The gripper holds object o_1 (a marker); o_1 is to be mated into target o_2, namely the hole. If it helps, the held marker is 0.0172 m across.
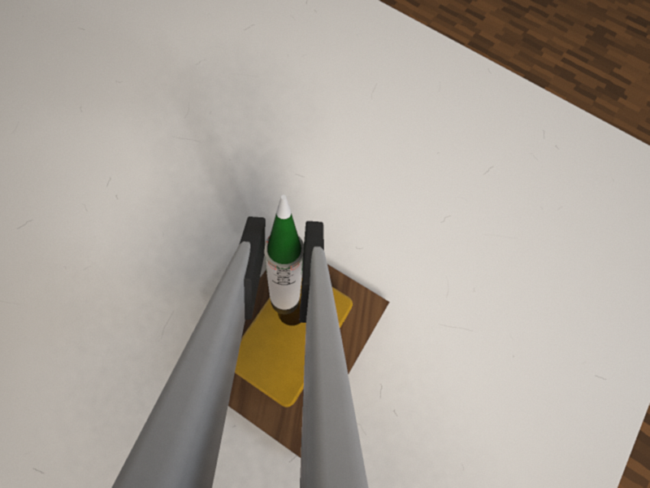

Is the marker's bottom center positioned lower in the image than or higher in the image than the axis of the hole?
Higher
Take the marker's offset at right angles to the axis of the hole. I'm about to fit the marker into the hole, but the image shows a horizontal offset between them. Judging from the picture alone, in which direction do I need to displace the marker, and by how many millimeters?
Right, 4 mm.
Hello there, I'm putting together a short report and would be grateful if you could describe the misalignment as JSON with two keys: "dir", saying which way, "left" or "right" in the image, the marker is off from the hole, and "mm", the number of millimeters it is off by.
{"dir": "left", "mm": 4}
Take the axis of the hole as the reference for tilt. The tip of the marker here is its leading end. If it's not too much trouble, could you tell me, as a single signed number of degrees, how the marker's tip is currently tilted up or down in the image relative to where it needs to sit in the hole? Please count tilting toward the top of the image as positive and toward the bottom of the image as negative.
-4°
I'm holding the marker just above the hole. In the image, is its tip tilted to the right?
No
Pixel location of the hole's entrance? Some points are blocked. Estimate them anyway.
(292, 310)
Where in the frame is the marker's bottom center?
(285, 300)
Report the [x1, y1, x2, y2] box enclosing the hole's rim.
[277, 296, 307, 325]
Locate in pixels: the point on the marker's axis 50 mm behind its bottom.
(284, 271)
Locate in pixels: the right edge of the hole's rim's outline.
(307, 310)
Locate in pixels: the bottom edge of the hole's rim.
(291, 325)
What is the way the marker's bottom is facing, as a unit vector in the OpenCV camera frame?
[-0.08, 0.42, 0.90]
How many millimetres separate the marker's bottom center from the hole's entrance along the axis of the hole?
Hard to tell when looking along the axis: roughly 4 to 29 mm. A side view would settle it.
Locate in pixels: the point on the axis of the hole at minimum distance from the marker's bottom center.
(291, 307)
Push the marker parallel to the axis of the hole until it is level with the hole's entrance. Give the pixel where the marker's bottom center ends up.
(285, 303)
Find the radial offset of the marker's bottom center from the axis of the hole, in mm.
6 mm
